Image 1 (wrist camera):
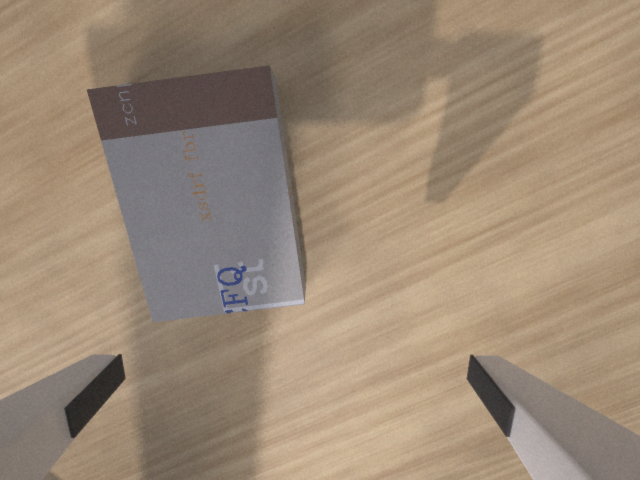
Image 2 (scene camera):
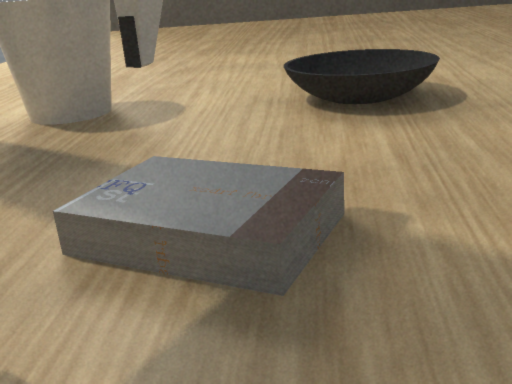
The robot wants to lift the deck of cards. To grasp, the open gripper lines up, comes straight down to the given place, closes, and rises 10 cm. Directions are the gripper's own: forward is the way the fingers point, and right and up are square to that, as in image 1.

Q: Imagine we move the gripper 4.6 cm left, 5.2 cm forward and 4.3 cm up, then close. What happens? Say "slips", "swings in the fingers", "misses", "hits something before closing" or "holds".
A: holds

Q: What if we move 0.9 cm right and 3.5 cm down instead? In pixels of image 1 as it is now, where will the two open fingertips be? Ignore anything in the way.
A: [170, 466] and [482, 465]

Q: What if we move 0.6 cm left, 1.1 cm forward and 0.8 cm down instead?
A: [130, 366] and [430, 367]

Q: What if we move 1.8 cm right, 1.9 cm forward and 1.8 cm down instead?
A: [215, 375] and [487, 375]
